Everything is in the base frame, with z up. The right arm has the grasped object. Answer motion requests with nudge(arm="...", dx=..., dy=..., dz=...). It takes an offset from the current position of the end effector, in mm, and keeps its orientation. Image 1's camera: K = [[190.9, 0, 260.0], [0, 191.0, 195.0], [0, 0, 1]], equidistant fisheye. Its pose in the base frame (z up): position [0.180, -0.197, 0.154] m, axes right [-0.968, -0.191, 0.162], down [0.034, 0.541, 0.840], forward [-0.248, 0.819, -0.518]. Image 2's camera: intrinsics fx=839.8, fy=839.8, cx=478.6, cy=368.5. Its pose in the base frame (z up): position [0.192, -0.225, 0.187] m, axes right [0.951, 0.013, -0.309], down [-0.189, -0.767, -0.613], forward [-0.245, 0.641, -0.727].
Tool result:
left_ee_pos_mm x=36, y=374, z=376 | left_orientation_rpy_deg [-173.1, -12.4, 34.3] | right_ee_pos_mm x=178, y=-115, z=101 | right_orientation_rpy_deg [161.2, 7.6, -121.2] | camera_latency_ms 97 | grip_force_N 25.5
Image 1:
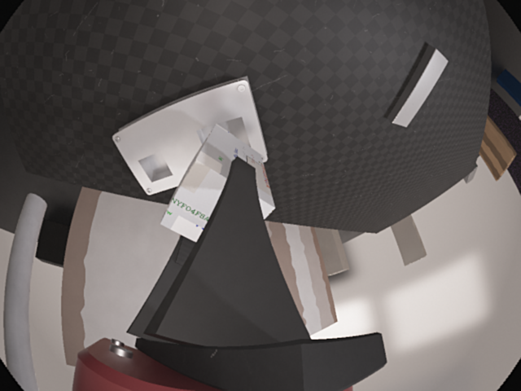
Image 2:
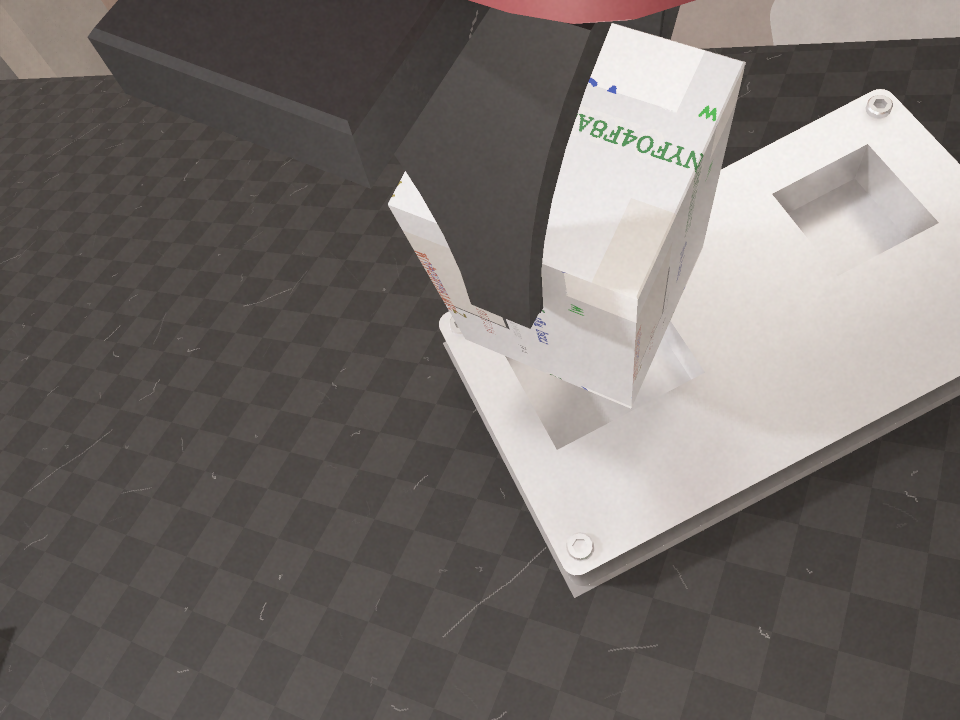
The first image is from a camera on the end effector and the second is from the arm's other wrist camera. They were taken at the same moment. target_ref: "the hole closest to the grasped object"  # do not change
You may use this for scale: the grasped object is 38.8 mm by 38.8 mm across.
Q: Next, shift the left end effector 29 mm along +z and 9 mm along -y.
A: nudge(arm="left", dx=0, dy=-9, dz=29)
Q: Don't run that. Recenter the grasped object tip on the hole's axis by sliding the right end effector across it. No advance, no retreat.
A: nudge(arm="right", dx=0, dy=0, dz=0)
